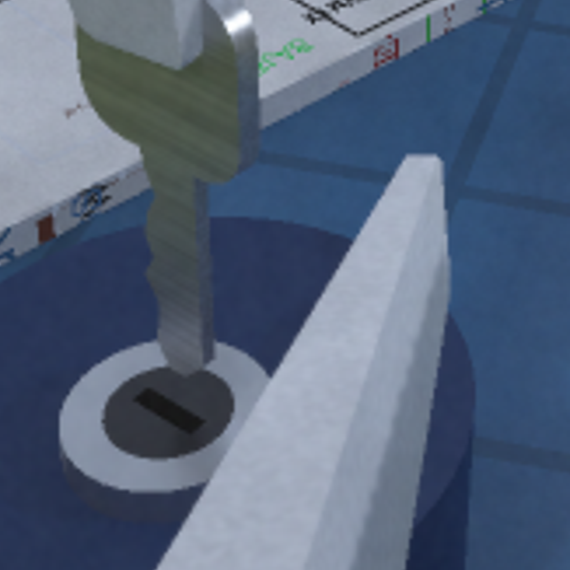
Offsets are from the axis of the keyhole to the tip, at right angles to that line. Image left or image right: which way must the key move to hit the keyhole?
Image left
